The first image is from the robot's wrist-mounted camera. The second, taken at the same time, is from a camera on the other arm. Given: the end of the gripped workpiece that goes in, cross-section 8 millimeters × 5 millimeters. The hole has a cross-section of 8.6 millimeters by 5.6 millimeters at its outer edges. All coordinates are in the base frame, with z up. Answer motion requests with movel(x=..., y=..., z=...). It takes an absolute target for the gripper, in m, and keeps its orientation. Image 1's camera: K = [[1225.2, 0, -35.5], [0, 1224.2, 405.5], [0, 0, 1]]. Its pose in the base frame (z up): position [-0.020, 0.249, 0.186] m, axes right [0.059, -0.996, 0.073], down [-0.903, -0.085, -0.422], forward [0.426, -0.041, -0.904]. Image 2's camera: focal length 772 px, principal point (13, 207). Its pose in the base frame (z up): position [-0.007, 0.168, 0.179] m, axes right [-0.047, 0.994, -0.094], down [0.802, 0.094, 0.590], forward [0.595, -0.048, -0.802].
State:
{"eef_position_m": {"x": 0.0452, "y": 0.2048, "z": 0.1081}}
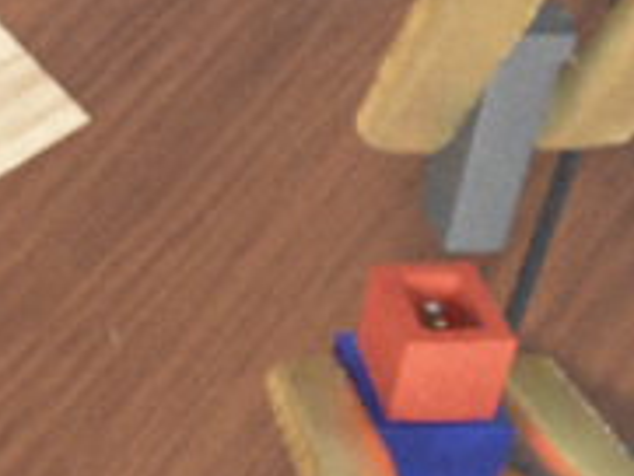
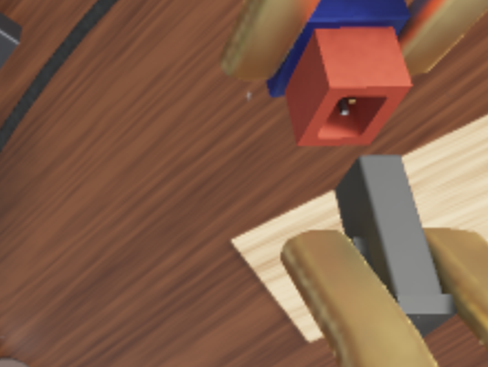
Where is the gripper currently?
{"x": 0.0452, "y": 0.2048, "z": 0.1081}

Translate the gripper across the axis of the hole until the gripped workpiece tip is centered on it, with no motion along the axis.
movel(x=0.0452, y=0.2048, z=0.1081)
